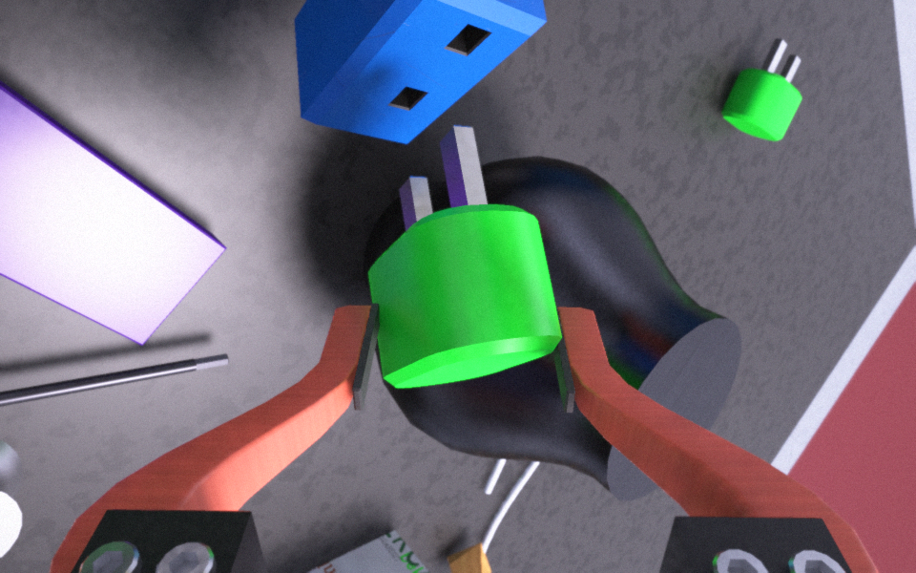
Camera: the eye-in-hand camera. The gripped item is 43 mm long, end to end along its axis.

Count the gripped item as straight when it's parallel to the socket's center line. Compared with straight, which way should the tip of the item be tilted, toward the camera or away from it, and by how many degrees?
Away from the camera, 2°
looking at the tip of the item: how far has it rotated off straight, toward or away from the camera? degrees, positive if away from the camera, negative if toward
-2°
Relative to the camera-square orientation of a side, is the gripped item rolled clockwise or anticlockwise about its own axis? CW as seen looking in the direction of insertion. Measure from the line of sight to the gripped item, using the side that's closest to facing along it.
clockwise
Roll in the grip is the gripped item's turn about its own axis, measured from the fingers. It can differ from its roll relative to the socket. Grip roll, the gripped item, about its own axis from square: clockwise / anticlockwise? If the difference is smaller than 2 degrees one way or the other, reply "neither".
clockwise
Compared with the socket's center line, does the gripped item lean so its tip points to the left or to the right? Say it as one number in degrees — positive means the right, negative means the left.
-3
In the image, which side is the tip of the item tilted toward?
Left
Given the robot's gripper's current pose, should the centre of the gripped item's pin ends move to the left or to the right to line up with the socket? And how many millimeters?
right, 3 mm
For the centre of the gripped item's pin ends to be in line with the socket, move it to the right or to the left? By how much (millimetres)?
right, 3 mm
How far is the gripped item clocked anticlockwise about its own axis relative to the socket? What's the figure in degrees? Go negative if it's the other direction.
10
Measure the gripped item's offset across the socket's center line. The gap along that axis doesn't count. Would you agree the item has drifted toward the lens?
No
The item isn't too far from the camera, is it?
Yes, it is.
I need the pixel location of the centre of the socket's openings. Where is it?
[435, 71]
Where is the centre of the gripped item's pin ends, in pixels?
[432, 159]
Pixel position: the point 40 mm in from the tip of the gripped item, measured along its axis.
[466, 352]
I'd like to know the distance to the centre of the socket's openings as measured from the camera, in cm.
13.6 cm
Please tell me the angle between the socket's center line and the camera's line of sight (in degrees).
57 degrees
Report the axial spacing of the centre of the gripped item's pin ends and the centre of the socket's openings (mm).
17 mm
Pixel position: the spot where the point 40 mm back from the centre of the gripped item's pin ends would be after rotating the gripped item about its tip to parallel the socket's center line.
[456, 353]
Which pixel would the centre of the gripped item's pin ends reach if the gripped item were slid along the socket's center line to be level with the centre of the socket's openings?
[423, 85]
